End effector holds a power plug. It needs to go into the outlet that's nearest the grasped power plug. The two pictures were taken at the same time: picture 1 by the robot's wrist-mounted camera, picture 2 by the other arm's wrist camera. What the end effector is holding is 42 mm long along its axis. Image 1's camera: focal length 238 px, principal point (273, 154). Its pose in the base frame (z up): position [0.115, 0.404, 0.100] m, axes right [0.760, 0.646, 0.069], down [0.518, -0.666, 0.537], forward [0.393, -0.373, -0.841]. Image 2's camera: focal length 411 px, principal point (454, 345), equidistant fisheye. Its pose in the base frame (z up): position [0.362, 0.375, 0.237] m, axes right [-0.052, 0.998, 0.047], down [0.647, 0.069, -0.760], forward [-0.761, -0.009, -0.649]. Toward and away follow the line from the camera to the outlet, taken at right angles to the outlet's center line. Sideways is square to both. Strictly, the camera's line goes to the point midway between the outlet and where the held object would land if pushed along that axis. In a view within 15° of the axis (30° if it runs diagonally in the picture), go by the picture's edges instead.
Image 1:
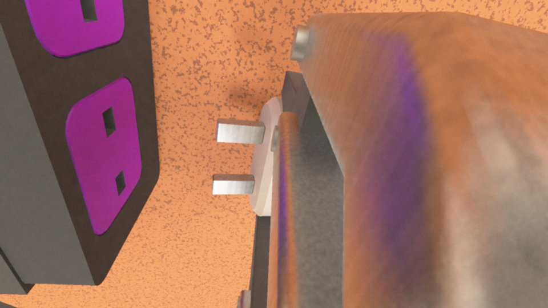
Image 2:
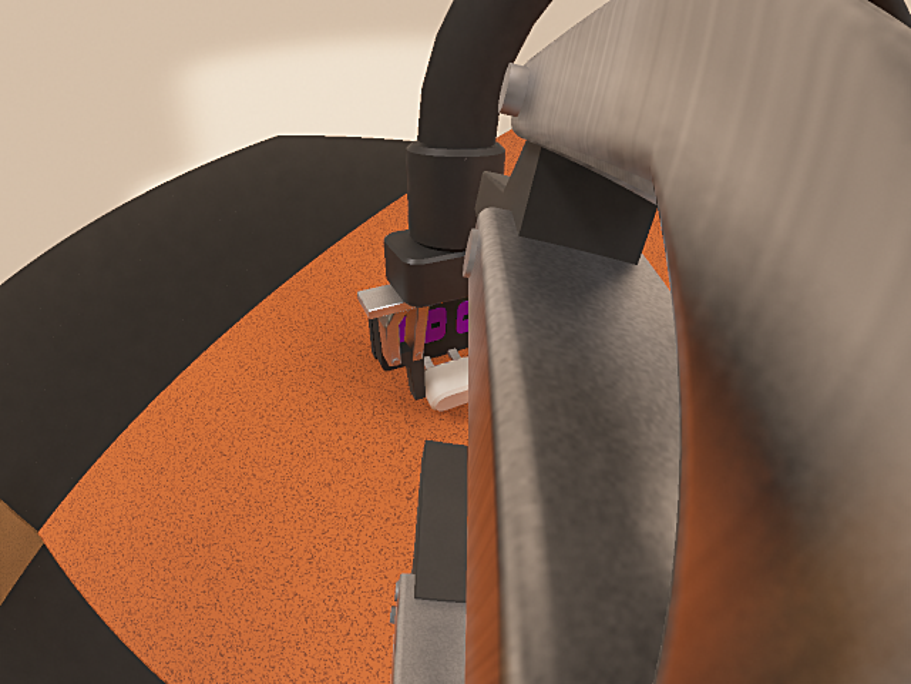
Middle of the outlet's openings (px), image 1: (115, 154)
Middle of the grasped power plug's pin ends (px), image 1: (213, 158)
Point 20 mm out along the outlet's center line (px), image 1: (184, 162)
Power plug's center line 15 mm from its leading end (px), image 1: (257, 160)
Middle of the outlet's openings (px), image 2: (422, 328)
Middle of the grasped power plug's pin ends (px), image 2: (437, 354)
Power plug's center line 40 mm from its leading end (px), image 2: (461, 395)
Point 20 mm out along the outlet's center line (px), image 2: (433, 343)
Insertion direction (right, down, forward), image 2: [-0.44, -0.60, 0.67]
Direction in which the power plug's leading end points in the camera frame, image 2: [-0.43, -0.71, 0.56]
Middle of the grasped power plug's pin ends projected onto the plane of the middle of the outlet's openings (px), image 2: (422, 332)
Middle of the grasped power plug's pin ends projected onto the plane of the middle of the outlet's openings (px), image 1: (121, 147)
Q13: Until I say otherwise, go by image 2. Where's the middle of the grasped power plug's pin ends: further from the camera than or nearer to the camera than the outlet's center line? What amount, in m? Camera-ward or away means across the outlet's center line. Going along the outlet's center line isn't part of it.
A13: Further, 0.0036 m
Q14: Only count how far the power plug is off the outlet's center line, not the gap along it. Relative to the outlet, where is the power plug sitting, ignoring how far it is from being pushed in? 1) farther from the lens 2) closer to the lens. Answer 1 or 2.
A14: 1
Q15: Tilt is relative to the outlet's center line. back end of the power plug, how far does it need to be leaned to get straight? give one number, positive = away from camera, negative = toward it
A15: -8°
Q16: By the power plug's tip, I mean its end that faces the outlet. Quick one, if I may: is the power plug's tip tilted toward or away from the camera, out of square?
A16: Toward
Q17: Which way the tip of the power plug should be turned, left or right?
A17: It should be turned to the left.
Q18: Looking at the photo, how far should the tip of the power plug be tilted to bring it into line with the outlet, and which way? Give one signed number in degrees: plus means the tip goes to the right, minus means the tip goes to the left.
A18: -4°
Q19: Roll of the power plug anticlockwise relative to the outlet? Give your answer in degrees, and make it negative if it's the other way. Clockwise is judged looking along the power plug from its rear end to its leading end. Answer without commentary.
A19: 0
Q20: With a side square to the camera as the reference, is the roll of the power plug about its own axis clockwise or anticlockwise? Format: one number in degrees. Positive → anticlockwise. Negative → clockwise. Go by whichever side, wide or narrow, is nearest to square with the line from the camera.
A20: -23
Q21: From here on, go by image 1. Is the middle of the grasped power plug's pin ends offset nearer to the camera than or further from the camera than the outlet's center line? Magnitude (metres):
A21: Further, 0.0031 m
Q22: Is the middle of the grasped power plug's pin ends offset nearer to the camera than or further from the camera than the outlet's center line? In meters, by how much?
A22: Further, 0.0031 m
